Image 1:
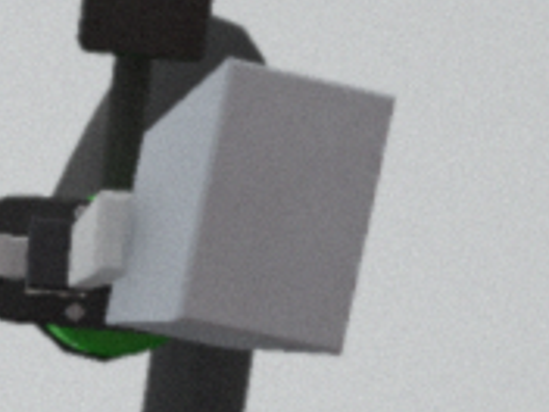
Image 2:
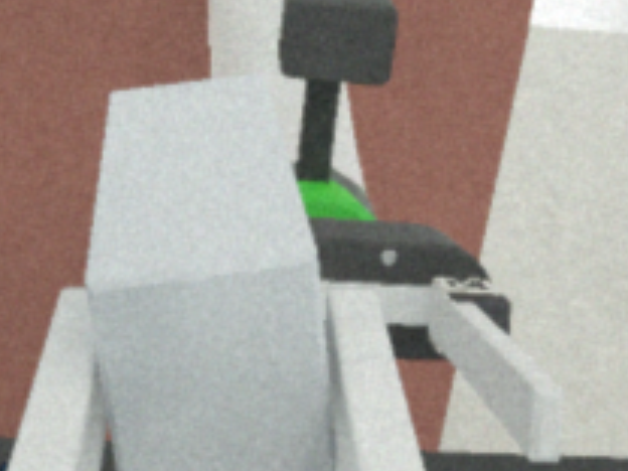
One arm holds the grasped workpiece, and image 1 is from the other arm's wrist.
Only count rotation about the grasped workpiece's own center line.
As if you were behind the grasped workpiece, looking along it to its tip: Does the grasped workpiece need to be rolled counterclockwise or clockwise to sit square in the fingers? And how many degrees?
Clockwise, 7°
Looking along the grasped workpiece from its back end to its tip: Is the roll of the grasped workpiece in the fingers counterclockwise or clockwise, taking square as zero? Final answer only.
Counterclockwise
